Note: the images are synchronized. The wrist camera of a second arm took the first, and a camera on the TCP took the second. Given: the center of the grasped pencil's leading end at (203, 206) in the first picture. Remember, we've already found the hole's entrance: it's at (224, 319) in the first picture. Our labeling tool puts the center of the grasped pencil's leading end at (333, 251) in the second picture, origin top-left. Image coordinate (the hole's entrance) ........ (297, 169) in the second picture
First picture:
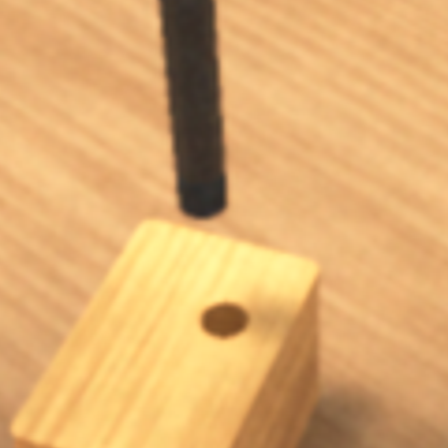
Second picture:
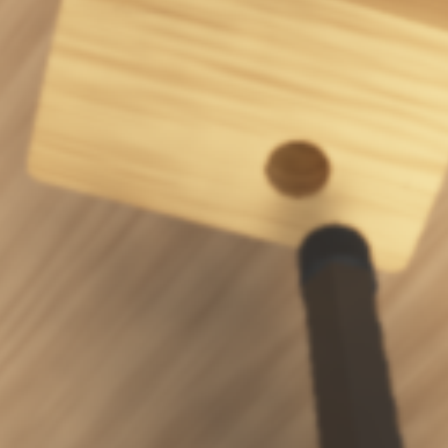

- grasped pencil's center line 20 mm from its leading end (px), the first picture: (197, 129)
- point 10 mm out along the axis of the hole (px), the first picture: (222, 288)
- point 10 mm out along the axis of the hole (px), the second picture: (297, 201)
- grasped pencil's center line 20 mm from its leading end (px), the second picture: (346, 339)
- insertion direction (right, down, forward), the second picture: [0.00, -0.53, 0.85]
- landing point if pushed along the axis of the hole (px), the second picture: (329, 151)
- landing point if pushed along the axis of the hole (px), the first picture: (211, 301)
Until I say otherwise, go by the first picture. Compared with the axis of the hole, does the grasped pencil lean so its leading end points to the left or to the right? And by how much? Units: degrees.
0°
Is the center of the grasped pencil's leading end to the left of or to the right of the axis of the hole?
left
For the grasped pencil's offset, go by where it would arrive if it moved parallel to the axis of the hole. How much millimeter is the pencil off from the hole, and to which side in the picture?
2.4 mm to the left
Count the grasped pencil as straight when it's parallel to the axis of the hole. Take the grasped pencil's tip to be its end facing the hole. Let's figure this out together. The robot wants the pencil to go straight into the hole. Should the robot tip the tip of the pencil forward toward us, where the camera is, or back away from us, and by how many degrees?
Back away from us, 3 degrees.
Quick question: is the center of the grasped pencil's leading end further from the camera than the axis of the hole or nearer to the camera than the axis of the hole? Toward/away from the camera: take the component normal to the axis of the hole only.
further
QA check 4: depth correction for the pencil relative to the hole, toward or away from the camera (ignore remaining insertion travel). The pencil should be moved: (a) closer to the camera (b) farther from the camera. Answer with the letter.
a
